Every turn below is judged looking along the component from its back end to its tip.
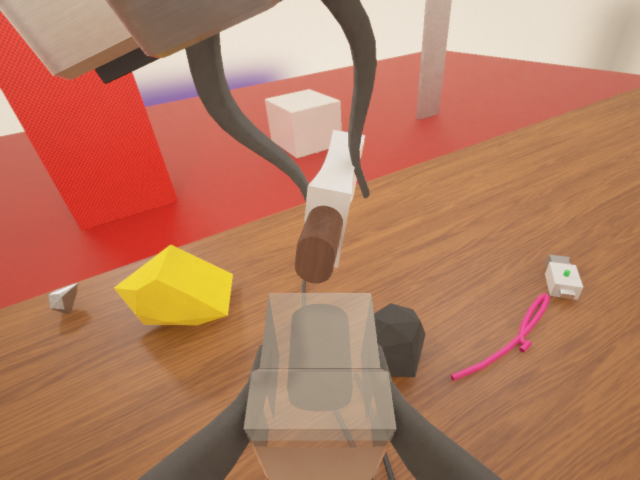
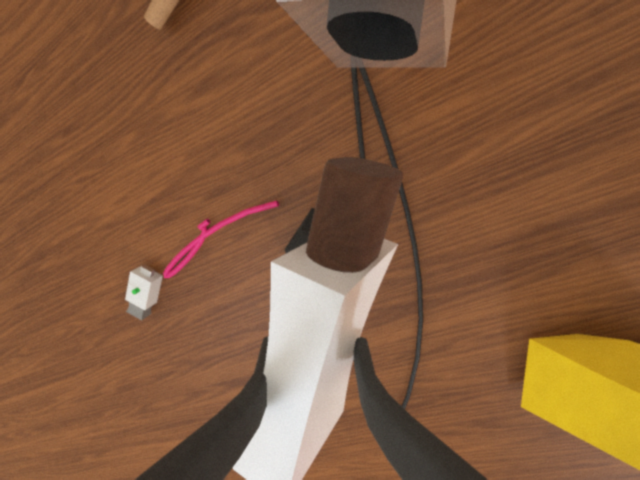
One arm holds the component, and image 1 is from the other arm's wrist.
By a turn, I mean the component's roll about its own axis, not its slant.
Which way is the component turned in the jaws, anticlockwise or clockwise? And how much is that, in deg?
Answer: 28° anticlockwise
